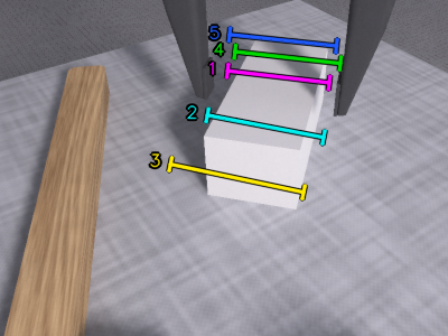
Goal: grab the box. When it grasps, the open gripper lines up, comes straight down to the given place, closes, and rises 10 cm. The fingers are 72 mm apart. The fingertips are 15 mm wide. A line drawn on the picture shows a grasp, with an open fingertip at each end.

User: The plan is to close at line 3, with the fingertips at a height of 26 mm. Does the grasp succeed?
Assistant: No.
